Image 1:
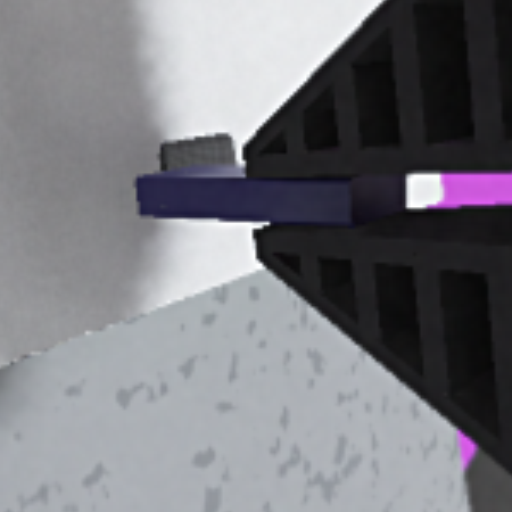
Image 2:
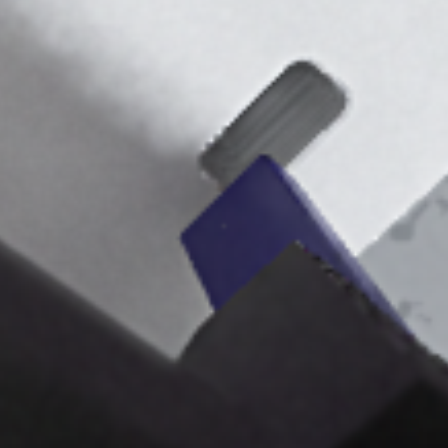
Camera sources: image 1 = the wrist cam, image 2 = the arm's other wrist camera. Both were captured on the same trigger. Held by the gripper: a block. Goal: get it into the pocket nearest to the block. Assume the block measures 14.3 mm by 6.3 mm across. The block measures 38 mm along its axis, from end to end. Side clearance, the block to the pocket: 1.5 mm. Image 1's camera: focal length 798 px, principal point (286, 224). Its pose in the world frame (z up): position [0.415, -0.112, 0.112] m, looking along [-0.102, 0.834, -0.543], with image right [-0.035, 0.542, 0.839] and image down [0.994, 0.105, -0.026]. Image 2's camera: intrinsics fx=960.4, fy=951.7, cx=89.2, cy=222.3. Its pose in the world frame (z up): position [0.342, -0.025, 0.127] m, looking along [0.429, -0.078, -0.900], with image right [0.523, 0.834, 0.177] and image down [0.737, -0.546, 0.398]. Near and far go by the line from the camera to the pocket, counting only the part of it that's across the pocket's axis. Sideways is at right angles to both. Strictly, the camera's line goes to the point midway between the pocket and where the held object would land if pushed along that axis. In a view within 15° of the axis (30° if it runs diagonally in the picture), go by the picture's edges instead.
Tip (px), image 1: (170, 190)
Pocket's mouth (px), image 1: (203, 164)
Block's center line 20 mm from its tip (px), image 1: (270, 192)
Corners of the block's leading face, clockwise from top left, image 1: (133, 176), (199, 164), (203, 202), (138, 217)
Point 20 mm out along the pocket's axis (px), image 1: (296, 158)
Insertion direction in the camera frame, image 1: [-0.77, 0.00, 0.64]
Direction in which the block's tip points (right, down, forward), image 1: [-0.79, -0.04, 0.61]
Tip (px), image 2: (236, 209)
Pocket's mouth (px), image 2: (274, 133)
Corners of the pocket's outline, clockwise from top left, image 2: (302, 53), (356, 102), (248, 207), (193, 164)
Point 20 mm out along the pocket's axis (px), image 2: (329, 218)
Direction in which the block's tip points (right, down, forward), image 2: [-0.16, -0.49, 0.86]
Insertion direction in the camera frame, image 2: [-0.10, -0.49, 0.87]
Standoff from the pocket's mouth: 2 mm
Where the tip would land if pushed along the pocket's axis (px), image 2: (233, 203)
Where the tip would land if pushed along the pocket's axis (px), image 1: (163, 190)
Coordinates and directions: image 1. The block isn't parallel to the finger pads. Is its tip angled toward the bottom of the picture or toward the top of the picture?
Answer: Up
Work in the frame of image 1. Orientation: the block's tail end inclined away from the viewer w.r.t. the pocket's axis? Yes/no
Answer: Yes
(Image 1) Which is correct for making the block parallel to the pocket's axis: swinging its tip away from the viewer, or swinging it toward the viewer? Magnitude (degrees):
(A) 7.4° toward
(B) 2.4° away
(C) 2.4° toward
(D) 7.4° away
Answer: B
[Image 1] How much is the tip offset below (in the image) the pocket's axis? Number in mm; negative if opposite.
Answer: 4
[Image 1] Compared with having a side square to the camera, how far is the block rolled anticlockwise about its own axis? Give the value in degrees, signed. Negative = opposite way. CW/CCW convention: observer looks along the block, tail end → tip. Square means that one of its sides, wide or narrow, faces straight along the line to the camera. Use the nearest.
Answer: 9.6
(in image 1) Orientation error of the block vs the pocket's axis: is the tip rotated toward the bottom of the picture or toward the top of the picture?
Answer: Up
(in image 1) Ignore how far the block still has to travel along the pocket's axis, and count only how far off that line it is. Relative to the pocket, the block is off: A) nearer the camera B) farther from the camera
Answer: A
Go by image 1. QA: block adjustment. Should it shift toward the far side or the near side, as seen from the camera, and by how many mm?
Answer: Far side, 9 mm
